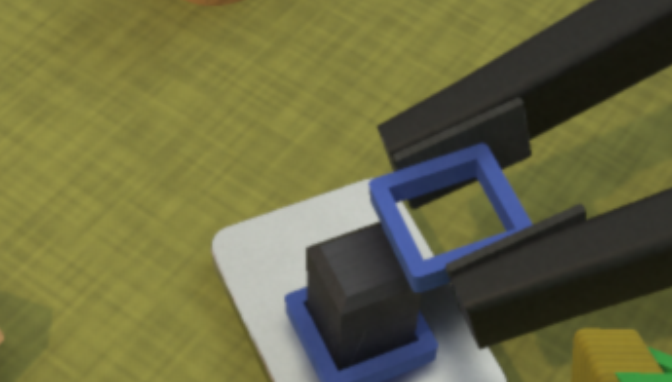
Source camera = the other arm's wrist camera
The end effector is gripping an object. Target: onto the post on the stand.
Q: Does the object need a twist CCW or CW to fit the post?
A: It needs a 4° twist CCW.
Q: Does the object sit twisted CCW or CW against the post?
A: It sits twisted 4° CW.
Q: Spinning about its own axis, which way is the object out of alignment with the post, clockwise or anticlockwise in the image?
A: It's out clockwise.
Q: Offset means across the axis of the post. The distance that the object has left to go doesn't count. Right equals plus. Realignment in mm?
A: -15.1 mm
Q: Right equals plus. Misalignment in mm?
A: 15.1 mm
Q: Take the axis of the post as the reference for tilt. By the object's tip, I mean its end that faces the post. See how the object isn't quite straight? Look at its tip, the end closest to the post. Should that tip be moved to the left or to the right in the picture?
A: Left
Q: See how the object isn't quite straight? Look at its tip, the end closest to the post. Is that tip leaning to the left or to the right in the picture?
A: Right
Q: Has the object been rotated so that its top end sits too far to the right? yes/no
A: no
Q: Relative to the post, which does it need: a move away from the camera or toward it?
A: toward
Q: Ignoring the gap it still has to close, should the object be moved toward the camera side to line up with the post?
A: Yes
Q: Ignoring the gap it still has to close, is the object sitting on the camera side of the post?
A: No
